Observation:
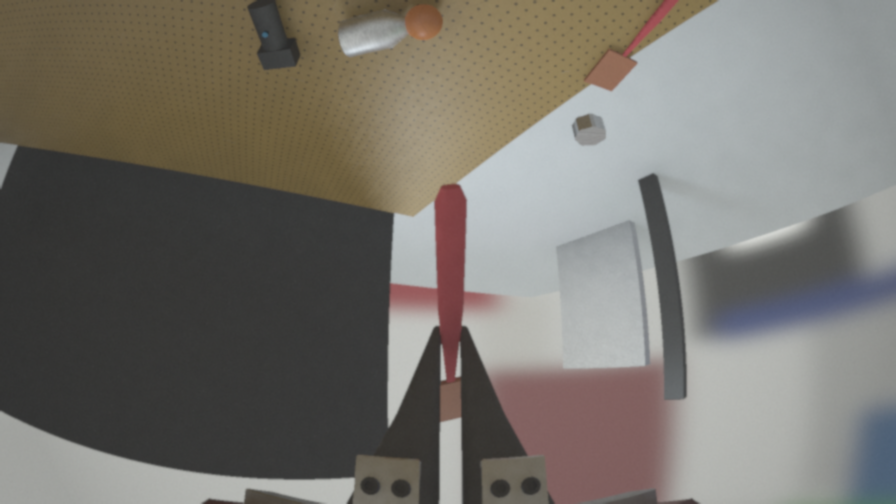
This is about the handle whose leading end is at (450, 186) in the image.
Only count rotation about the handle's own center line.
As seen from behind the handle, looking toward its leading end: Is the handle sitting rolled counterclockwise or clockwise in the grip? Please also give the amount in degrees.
Clockwise, 15 deg
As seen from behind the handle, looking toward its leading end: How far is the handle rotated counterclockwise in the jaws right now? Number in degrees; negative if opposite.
-15
